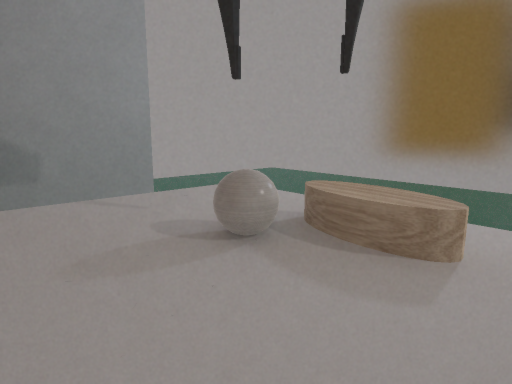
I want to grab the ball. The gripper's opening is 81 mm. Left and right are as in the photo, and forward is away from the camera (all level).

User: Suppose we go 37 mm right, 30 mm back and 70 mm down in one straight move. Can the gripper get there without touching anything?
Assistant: Yes
